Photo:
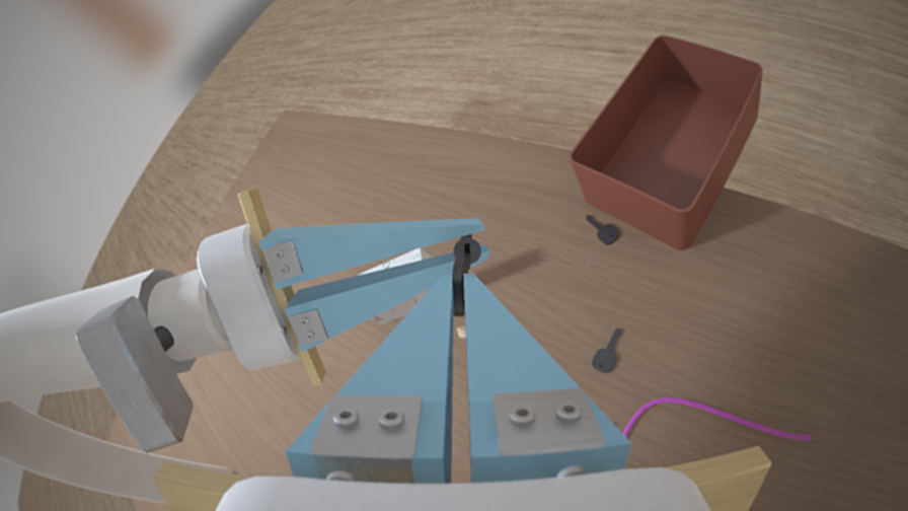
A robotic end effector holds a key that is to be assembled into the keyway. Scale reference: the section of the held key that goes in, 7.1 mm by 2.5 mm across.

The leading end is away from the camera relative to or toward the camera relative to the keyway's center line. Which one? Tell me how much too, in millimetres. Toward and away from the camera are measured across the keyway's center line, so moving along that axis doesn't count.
away, 3.5 mm
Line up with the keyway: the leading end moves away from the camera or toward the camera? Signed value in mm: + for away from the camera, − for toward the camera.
-3.5
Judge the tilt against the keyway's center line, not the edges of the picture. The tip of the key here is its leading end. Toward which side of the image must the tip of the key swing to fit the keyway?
Left
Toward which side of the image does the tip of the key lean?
Right
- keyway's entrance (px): (467, 251)
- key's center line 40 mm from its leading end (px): (458, 292)
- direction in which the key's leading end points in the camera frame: [0.12, -0.31, 0.94]
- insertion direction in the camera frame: [0.01, -0.29, 0.96]
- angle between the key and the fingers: 7°
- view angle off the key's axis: 19°
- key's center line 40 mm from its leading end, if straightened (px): (470, 290)
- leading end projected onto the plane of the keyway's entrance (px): (468, 258)
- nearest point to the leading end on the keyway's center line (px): (467, 251)
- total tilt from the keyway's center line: 7°
